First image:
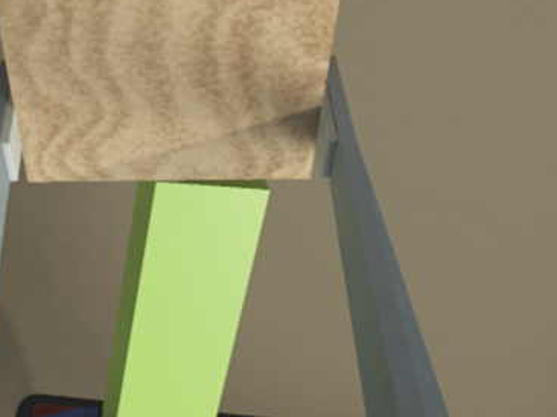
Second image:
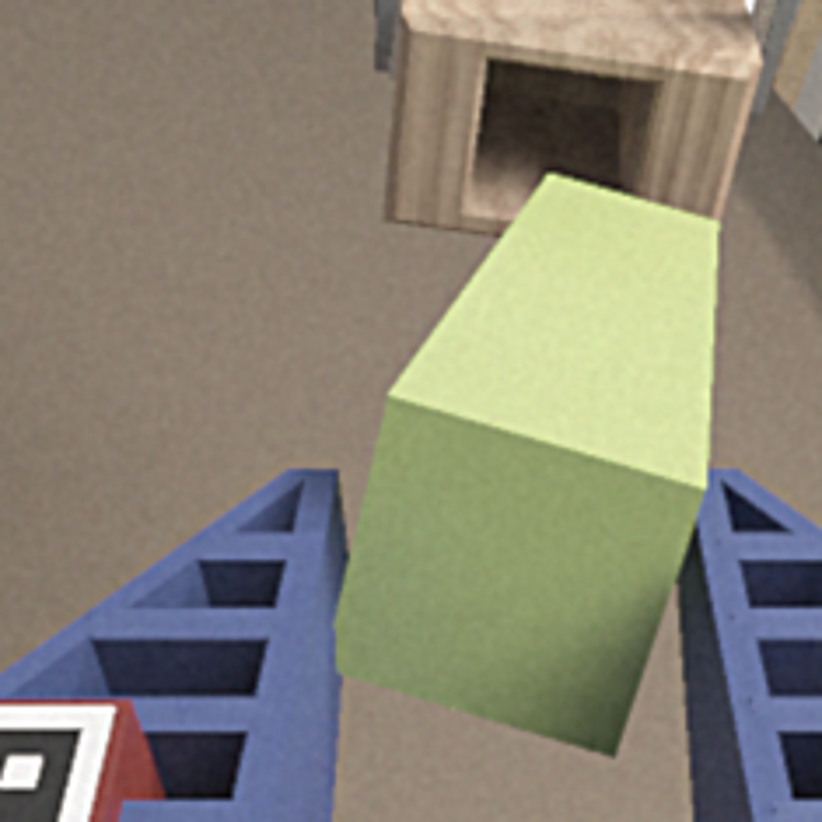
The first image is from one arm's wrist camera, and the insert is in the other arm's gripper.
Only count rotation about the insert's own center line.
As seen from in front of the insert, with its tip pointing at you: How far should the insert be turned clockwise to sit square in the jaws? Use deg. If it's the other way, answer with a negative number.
14

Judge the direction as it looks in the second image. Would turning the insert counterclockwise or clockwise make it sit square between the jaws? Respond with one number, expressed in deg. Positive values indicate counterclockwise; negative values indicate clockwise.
14

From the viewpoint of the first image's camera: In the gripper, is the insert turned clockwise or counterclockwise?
counterclockwise

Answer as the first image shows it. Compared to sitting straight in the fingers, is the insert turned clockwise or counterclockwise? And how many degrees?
counterclockwise, 14 degrees
